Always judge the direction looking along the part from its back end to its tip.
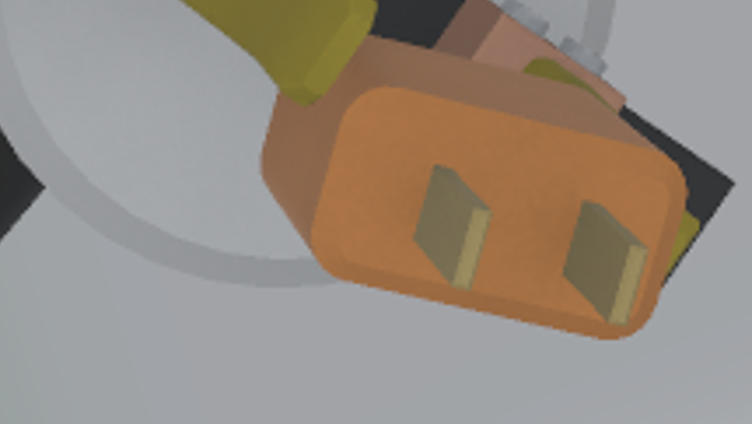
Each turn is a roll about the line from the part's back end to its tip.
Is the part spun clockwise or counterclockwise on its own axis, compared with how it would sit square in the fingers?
Clockwise
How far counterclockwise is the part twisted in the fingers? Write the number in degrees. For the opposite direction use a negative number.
-20
